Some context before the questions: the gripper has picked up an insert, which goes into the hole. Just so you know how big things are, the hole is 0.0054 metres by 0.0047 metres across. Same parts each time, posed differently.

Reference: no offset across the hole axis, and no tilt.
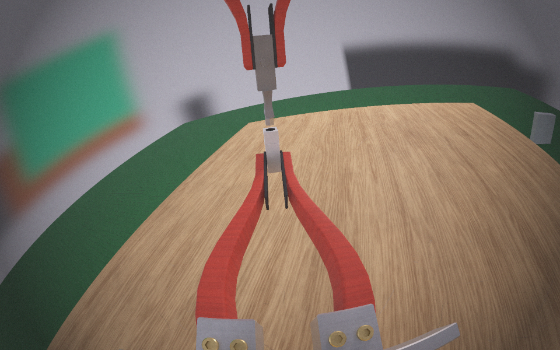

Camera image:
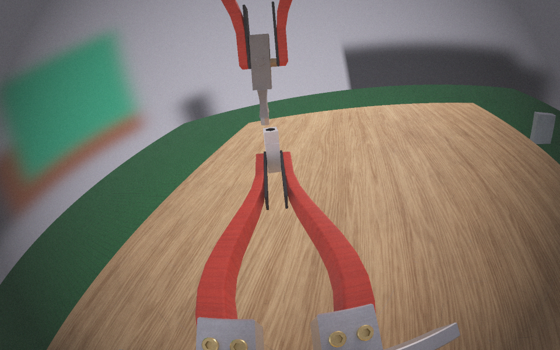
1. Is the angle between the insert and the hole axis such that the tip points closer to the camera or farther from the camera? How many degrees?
Closer, 1 degree
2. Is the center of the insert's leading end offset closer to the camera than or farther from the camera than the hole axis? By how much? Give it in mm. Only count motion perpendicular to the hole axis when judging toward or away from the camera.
Closer, 0.7 mm
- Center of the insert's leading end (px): (265, 124)

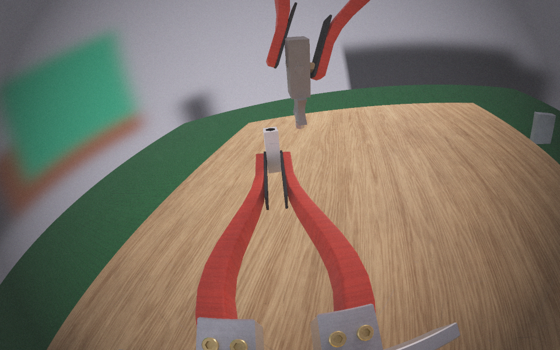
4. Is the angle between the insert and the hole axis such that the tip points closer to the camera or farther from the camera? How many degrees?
Farther, 15 degrees
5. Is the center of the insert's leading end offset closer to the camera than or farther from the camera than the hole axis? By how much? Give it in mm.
Closer, 1.1 mm
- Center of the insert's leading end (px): (300, 126)

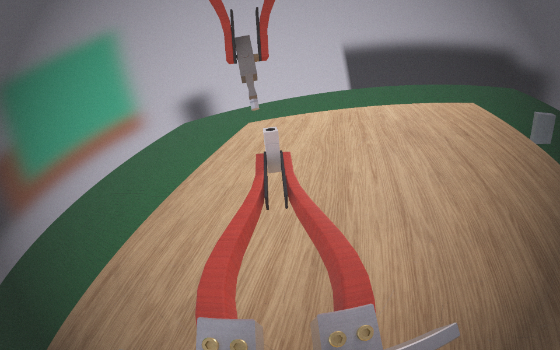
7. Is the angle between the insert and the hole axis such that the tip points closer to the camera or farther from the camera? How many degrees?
Closer, 27 degrees
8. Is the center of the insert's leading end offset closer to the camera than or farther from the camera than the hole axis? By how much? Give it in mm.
Farther, 6.9 mm
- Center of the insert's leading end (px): (255, 109)

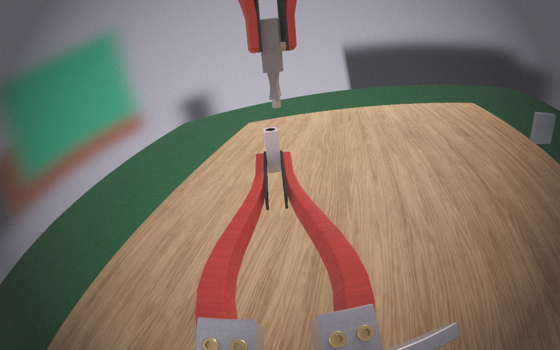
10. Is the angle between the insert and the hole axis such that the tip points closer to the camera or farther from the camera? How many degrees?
0 degrees
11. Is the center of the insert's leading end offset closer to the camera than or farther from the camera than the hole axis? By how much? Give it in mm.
Farther, 2.4 mm
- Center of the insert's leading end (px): (276, 107)

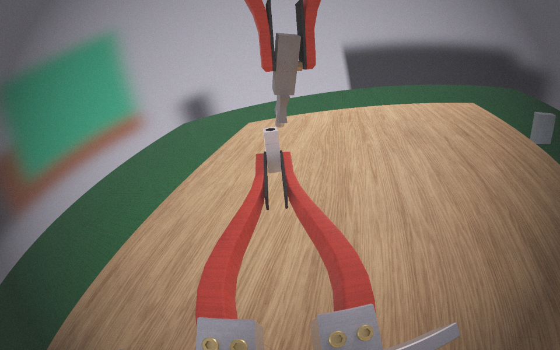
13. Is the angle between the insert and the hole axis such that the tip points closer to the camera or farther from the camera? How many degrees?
Farther, 14 degrees
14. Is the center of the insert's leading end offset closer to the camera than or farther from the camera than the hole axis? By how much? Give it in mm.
Closer, 2.8 mm
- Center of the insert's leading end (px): (279, 125)
